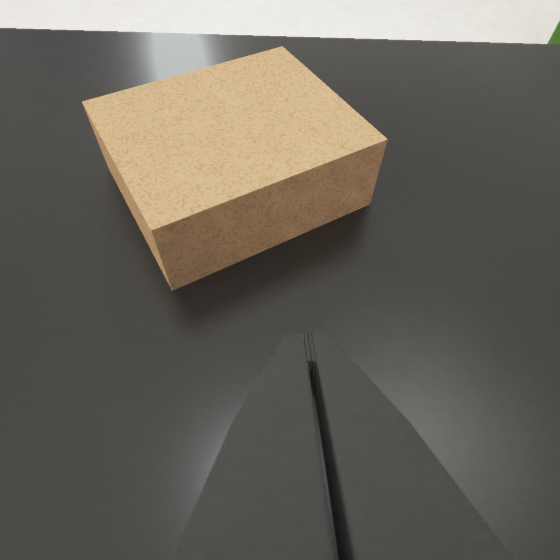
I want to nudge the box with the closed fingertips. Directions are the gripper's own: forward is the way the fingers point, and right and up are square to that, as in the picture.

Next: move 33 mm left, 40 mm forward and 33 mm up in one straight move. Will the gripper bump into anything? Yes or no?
Yes
